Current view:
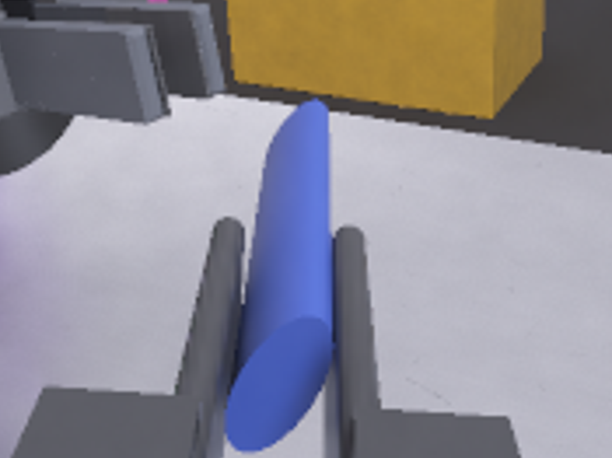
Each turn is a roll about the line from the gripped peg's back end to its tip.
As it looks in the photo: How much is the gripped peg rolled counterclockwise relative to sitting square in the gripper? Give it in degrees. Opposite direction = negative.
-25
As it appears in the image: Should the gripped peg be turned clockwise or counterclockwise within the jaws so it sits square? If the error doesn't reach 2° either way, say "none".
Counterclockwise
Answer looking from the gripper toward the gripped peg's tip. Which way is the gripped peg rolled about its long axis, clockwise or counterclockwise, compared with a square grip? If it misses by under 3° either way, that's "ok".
Clockwise
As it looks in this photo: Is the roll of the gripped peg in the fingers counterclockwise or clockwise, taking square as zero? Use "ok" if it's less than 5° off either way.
Clockwise
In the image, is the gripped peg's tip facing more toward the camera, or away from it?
Away
